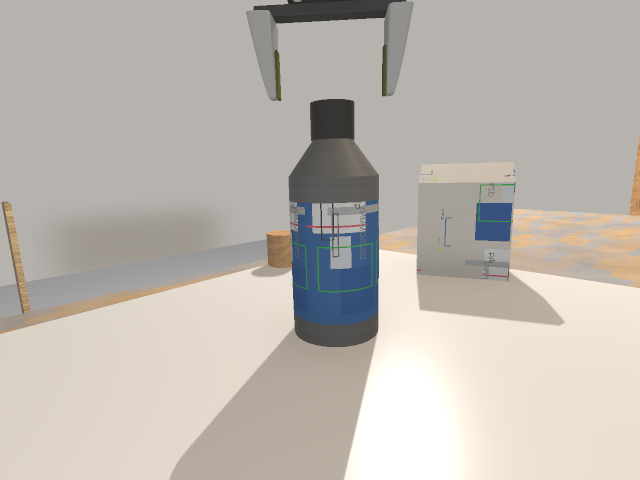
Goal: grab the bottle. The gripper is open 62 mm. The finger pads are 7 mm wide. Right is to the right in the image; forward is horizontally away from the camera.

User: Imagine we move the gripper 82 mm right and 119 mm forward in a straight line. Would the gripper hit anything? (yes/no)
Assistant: no
